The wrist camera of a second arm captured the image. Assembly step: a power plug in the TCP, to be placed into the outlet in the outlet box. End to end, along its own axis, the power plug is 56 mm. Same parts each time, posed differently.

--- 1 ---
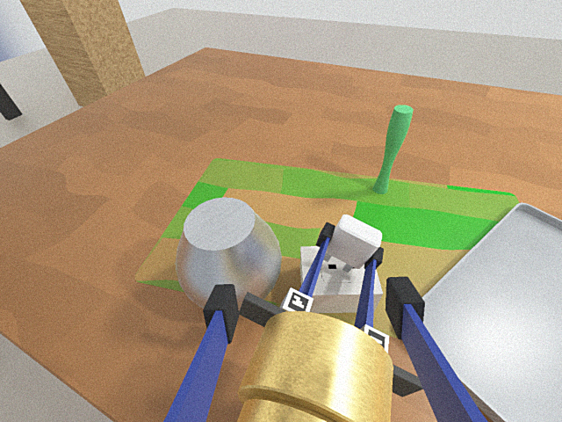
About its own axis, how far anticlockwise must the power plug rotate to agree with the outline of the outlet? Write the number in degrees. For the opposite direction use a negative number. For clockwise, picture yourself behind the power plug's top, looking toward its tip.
23.5
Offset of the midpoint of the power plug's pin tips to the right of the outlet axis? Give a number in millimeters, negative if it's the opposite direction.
-8

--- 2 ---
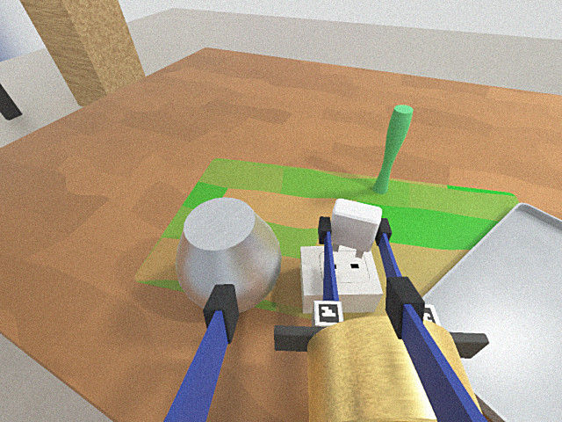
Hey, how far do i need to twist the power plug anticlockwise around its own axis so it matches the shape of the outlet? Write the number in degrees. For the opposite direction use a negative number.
20.4
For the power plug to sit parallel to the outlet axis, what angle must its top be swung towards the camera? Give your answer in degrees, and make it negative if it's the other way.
3.2
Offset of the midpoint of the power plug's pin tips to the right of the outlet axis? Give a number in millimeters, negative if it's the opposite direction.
0

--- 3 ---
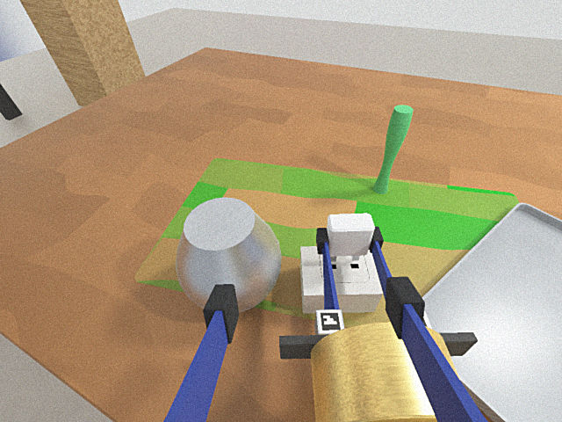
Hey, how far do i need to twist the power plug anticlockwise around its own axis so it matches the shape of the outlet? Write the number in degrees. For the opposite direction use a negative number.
0.0
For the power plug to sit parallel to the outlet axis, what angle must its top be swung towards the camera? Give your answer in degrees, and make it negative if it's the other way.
0.5
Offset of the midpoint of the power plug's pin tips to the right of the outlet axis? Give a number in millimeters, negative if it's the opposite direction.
-1
